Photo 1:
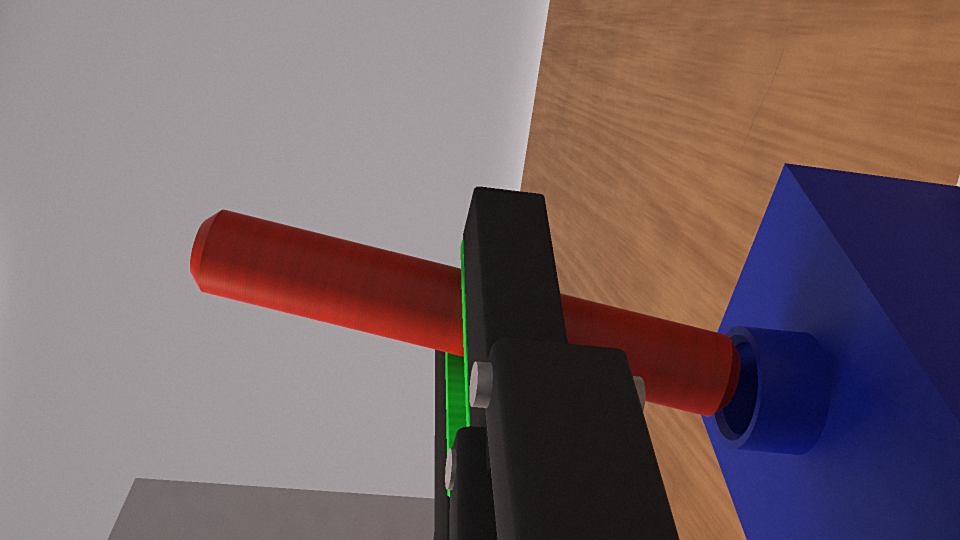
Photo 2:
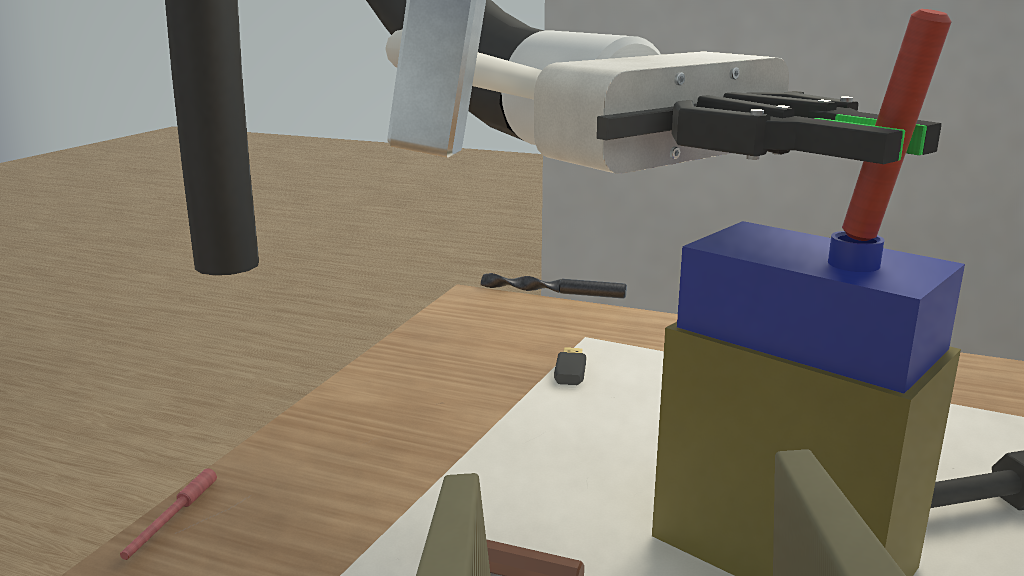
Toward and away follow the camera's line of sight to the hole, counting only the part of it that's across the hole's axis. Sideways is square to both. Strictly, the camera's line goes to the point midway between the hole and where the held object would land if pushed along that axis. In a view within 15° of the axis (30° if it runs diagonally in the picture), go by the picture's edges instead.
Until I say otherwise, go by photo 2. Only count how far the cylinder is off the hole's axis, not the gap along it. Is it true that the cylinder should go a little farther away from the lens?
Yes
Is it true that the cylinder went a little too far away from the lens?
No
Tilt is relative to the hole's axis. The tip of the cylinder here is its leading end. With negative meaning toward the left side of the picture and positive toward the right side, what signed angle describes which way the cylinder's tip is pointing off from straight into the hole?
-9°
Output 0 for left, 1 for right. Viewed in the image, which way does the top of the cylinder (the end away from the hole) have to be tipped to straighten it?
0
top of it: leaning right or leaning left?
right
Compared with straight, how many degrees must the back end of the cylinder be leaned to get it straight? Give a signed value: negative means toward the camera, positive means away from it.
+6°
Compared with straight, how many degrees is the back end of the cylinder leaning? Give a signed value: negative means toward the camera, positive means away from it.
-6°
